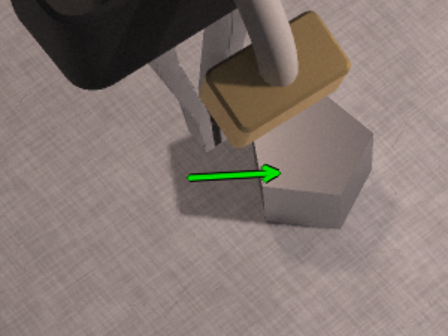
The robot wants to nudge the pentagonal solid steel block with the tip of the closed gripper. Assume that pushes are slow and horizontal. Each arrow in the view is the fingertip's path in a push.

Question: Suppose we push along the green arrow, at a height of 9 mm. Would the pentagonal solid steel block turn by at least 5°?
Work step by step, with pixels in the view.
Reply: The push goes from (190, 177) to (276, 172).
In the view, it goes mostly right.
The center of mass is at (309, 162). Projected to the push's height, it's at (309, 173).
The push's line passes through the center of mass.
Pushing right, through the center of mass, slides it with almost no turn.
Answer: No
